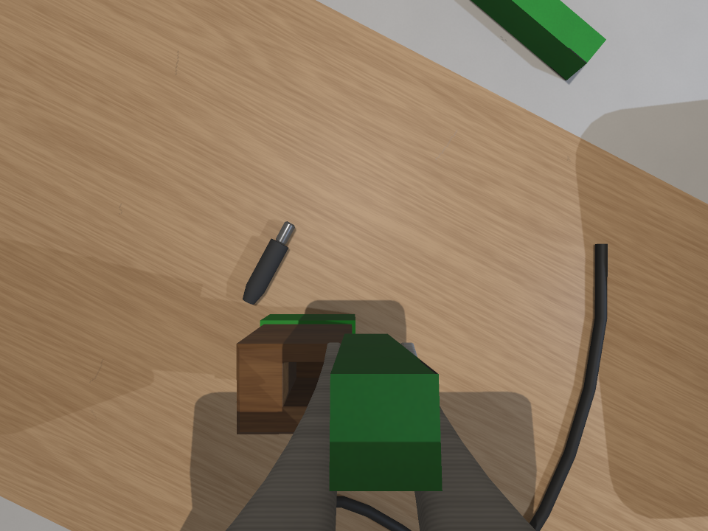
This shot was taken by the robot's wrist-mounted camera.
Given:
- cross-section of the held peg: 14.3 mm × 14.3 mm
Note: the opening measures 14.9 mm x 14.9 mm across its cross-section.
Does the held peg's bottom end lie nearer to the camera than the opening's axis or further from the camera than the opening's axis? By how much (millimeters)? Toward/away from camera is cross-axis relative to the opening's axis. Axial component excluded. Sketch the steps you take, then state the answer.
Tip at [366, 355], opening at [305, 384]
Gap along the axis ≈ 2.2 mm
Pushed straight in, it lands at [365, 353]
Its miss has a component of 38.6 px nearer to the camera
Scale that way ≈ 2.97 px/mm
Offset = 38.6 / 2.97 = 13.0 mm
So: nearer, 13.0 mm
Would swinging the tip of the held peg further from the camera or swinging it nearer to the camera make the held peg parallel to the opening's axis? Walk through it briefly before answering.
If it were straight, the held peg would be seen about 16° from end-on
It's seen about 8° from end-on
Its tail end leans 16 - 8 = 8° nearer to the camera, so its tip points further from the camera
So: nearer
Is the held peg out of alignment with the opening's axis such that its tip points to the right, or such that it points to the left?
right
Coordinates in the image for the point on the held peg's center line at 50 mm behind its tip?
[376, 396]
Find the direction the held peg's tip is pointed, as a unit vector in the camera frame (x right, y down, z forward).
[0.00, 0.13, 0.99]
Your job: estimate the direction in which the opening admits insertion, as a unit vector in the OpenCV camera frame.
[-0.01, -0.01, 1.00]
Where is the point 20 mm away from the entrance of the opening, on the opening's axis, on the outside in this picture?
[295, 411]
